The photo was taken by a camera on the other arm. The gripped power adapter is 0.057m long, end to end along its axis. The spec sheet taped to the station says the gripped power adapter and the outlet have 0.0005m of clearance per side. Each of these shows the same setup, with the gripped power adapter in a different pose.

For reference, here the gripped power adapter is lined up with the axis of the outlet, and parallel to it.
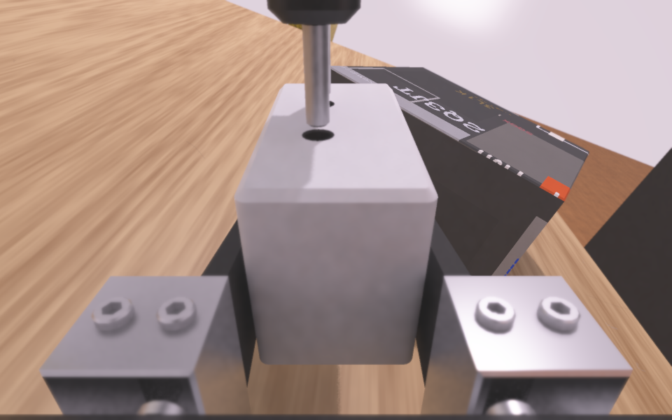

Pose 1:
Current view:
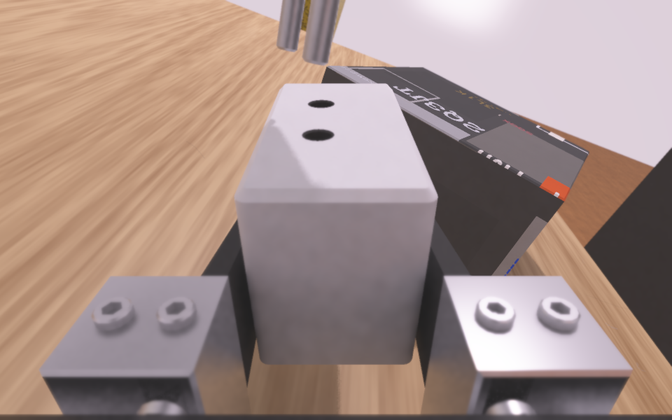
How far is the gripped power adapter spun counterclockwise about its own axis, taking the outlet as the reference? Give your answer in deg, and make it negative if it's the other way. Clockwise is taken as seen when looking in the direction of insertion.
20

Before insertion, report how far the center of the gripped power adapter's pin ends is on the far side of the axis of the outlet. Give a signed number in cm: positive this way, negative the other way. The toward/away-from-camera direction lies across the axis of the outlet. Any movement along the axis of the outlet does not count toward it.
-0.30

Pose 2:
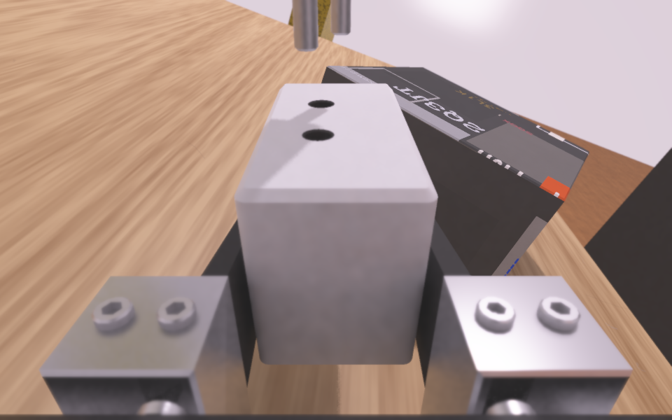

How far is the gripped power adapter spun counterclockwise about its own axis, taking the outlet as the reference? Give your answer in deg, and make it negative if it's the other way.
-20

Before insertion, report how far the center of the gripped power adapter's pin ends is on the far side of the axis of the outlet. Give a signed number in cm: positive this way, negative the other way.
0.56

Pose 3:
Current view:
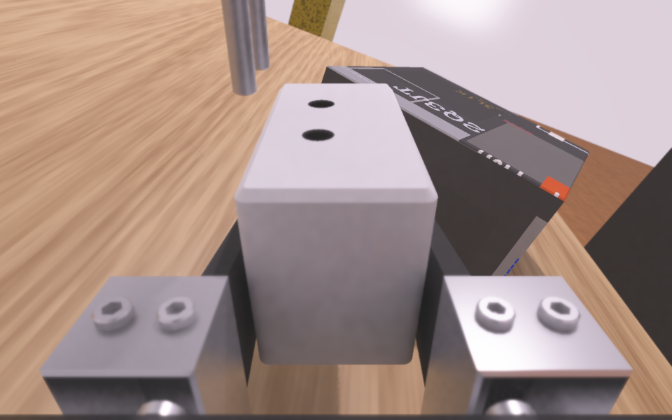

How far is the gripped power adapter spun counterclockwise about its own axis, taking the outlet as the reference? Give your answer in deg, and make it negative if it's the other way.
1

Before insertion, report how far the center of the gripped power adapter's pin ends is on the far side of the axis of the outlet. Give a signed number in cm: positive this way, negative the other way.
0.28
